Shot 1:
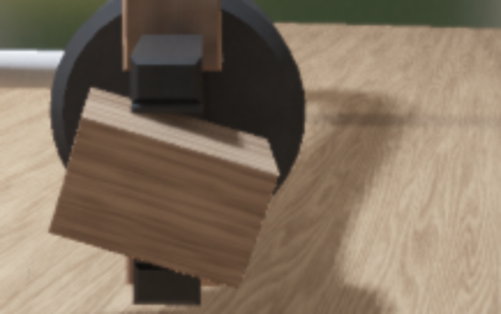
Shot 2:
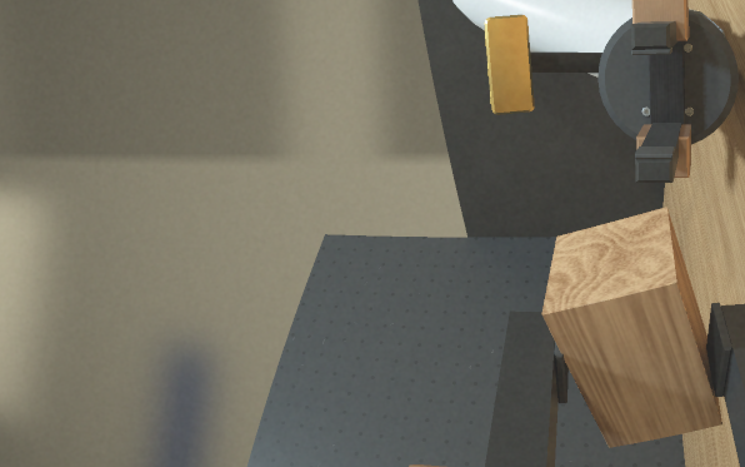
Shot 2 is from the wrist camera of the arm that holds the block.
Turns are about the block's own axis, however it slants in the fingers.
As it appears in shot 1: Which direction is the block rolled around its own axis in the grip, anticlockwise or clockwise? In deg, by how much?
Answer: Clockwise, 17 deg
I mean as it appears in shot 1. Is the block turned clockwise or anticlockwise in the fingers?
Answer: Clockwise
